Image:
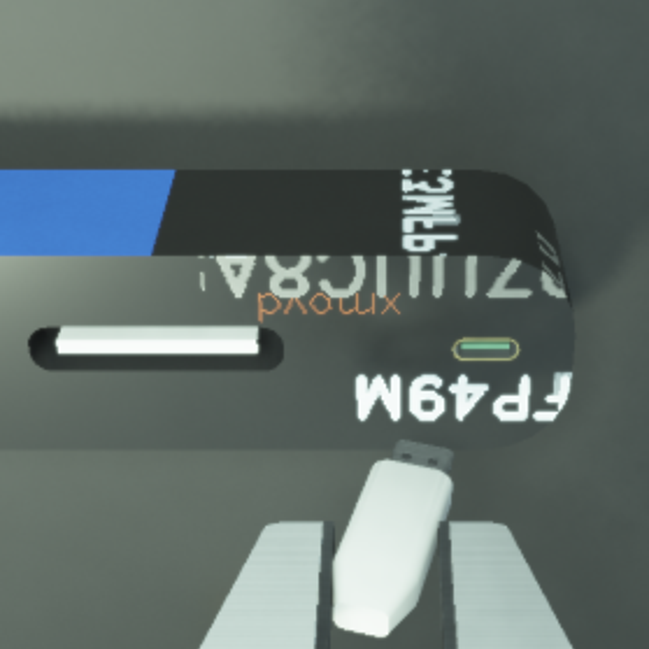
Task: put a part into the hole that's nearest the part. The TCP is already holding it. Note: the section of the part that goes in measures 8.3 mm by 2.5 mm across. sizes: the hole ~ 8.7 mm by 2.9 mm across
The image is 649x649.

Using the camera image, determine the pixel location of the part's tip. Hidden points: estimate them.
[425, 449]
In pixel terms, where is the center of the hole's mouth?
[486, 349]
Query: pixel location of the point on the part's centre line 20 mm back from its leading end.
[386, 551]
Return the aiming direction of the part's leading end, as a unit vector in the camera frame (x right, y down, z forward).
[0.26, -0.69, 0.68]
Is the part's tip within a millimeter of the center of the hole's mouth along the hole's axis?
No
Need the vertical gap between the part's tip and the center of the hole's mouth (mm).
12.0
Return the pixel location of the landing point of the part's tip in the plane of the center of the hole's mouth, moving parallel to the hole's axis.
[423, 403]
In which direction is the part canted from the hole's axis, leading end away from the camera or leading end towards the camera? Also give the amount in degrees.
7° towards
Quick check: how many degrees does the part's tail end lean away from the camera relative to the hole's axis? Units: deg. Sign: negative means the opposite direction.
7
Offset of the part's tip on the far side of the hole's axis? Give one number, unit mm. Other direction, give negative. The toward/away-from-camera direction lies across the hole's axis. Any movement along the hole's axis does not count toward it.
8.0
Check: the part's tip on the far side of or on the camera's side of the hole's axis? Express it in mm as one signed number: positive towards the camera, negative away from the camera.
-8.0
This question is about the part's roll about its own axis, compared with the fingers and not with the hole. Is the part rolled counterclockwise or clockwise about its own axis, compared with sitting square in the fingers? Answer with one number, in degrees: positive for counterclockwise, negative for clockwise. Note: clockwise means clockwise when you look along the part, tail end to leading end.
-1
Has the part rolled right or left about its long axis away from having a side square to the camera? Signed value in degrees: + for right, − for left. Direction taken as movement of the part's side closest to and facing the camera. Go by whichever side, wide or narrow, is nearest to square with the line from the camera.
-13
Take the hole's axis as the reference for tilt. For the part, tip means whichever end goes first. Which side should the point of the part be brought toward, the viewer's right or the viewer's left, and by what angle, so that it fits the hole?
The viewer's left, 16°
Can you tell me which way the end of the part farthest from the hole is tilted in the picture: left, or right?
Left
